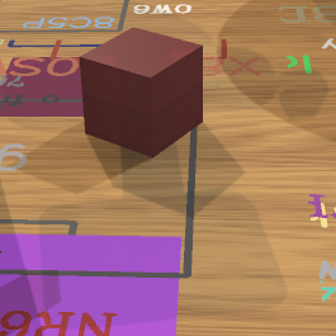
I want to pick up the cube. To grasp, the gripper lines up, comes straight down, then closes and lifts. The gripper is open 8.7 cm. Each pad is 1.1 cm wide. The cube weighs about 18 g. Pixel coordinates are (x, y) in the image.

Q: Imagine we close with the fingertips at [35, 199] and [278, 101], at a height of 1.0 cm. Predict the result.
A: The fingers miss it, and close on air.
